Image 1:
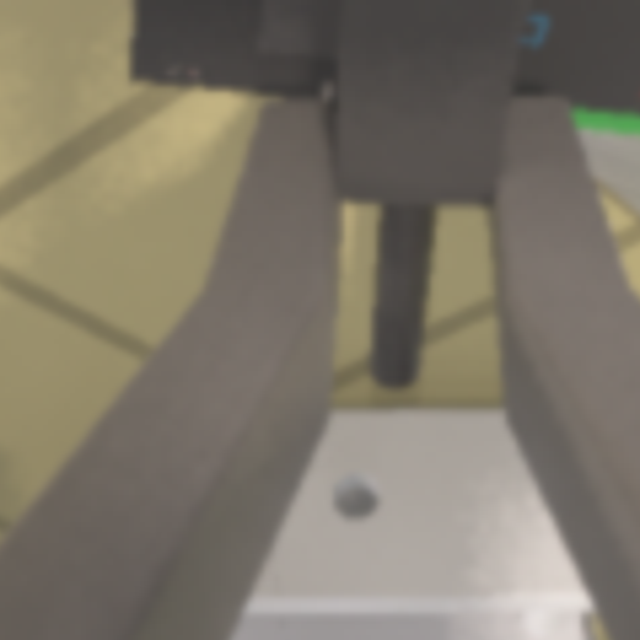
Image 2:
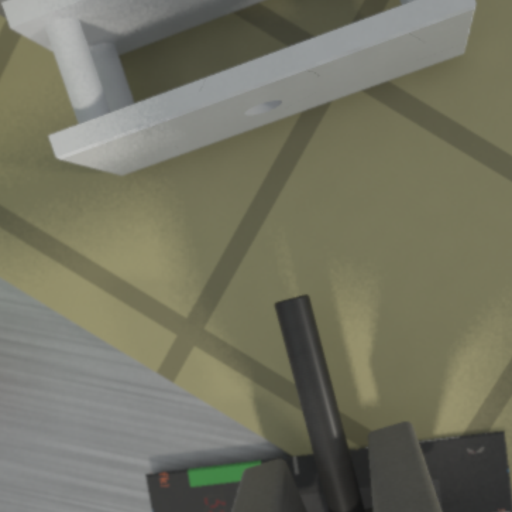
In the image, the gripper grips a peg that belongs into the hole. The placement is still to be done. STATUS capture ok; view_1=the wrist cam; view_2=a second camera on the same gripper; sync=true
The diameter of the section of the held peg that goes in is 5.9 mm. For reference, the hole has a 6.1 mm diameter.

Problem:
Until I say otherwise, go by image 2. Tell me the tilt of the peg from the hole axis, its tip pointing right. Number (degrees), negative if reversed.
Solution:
3
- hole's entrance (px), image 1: (356, 496)
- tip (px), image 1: (394, 368)
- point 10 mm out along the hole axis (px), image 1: (353, 457)
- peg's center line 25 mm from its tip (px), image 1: (406, 234)
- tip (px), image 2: (291, 298)
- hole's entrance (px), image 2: (263, 107)
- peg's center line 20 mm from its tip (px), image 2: (322, 417)
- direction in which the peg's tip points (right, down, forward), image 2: [-0.25, -0.96, -0.11]
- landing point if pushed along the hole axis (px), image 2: (232, 120)
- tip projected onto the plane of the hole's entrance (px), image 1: (398, 491)

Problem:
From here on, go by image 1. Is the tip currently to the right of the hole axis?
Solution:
yes

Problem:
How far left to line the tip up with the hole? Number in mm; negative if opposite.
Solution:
5.3
